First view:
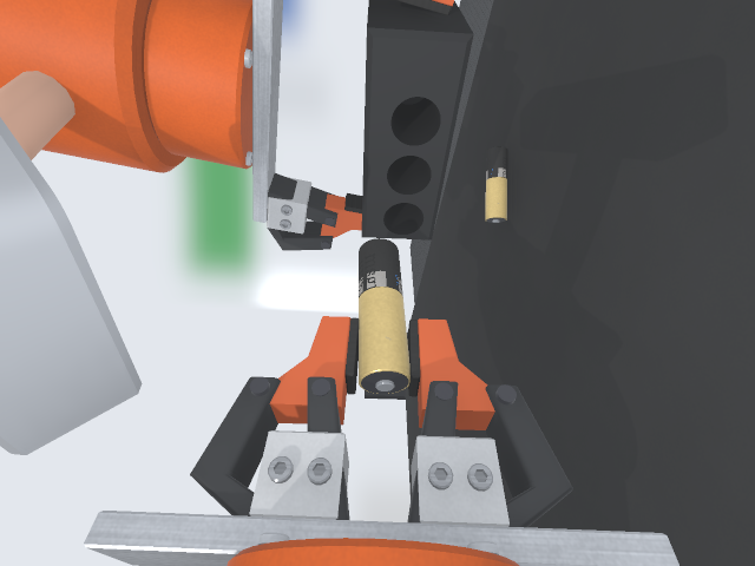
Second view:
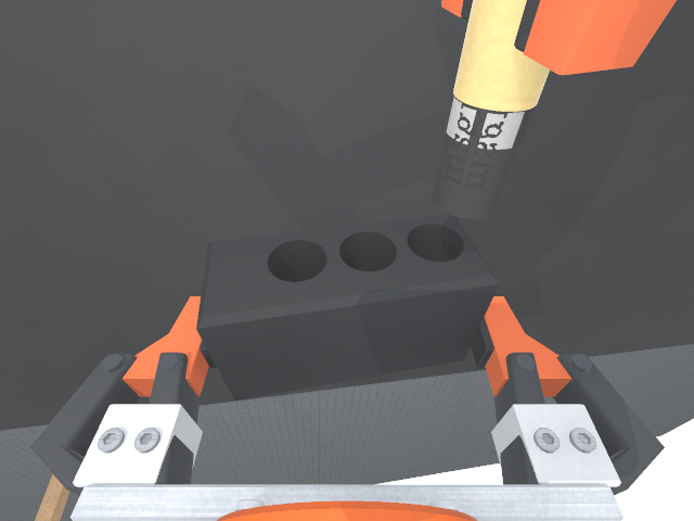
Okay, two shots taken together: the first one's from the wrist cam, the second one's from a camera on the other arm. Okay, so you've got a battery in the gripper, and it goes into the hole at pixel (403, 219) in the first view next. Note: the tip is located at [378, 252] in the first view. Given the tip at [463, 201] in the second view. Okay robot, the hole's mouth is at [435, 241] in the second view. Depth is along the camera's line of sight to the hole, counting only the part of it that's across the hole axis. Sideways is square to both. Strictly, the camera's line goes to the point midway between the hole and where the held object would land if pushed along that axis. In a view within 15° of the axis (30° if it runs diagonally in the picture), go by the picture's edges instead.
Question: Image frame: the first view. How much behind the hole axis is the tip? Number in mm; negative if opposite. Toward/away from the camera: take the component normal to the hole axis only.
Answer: -2
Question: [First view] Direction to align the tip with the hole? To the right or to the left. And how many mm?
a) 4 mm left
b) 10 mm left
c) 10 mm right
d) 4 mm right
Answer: c
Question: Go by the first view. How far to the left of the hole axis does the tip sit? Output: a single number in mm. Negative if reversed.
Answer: +10
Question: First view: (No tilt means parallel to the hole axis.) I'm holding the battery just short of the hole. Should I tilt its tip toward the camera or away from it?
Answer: Away from the camera.
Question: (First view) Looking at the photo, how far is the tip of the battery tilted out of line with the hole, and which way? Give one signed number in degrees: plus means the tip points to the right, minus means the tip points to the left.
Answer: -2°
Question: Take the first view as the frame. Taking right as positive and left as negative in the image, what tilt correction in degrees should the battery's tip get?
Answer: 2°
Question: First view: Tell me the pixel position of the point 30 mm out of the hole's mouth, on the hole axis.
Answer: [407, 274]
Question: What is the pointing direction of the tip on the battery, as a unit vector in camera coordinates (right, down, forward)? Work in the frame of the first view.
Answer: [-0.03, -0.76, 0.65]
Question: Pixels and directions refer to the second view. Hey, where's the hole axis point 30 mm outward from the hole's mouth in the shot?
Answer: [459, 141]
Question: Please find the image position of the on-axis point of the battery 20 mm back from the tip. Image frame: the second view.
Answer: [490, 107]
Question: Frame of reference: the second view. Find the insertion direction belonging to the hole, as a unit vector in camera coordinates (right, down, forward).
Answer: [0.00, 0.70, 0.71]
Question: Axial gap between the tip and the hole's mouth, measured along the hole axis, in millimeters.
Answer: 21 mm
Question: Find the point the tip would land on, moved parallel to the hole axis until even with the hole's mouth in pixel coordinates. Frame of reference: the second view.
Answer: [444, 267]
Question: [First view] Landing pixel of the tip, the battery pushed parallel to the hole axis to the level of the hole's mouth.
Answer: [378, 215]
